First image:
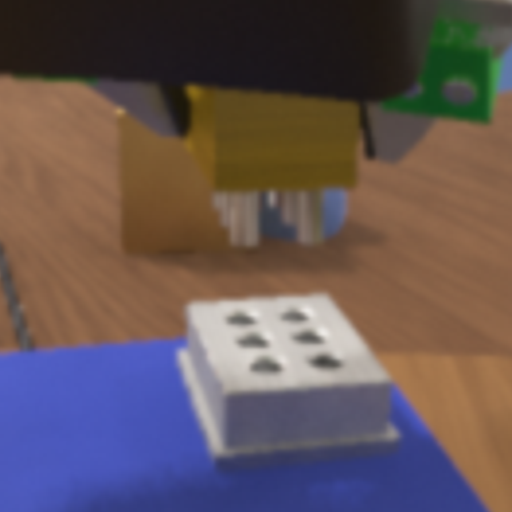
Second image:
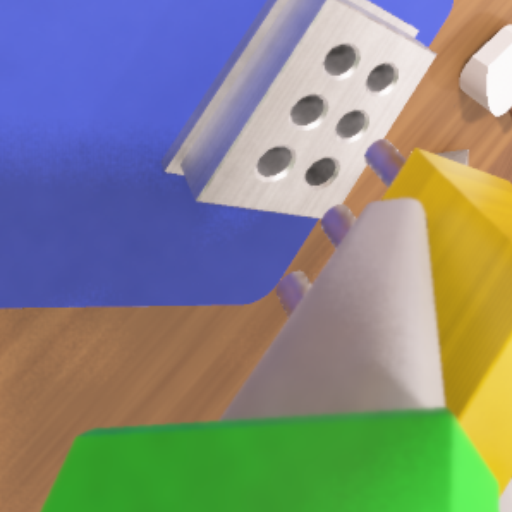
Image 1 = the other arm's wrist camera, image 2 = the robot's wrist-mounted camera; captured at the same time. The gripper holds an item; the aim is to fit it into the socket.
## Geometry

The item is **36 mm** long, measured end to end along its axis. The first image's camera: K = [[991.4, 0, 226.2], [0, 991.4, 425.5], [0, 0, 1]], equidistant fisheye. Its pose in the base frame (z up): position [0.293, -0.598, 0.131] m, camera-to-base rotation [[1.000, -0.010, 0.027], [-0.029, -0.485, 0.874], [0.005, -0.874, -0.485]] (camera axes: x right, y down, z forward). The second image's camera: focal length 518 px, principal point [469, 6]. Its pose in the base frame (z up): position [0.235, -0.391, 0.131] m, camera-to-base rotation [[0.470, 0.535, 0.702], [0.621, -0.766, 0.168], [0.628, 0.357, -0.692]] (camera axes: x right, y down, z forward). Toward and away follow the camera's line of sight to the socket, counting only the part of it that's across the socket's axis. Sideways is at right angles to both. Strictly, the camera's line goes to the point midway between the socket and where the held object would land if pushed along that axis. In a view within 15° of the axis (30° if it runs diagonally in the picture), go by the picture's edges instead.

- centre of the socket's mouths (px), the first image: [281, 338]
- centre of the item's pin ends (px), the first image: [263, 222]
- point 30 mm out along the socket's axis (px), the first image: [285, 199]
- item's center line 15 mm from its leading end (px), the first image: [264, 146]
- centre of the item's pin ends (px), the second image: [361, 222]
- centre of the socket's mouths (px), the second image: [331, 119]
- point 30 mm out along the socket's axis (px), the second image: [410, 209]
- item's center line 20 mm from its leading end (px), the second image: [431, 315]
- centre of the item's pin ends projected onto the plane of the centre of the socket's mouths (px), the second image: [296, 134]
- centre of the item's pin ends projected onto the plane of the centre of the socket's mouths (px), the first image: [260, 350]
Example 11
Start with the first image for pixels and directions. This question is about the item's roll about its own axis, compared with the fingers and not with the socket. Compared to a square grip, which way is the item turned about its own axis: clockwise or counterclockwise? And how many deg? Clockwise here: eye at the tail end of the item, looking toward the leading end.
30° counterclockwise
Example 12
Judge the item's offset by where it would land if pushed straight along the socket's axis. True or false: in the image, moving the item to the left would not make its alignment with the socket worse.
False
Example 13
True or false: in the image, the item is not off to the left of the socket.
False
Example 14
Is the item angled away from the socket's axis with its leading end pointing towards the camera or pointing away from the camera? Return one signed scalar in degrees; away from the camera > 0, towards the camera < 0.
0
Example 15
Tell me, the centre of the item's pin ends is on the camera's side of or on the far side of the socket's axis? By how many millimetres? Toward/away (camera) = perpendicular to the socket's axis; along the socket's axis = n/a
6.4 mm to the camera's side
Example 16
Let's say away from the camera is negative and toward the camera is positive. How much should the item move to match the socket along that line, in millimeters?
-6.4 mm
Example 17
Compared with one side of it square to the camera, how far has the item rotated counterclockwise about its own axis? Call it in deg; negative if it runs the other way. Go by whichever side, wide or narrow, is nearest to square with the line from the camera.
12
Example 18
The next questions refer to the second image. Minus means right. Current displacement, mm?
7.1 mm
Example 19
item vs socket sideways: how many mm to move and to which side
7.1 mm, right
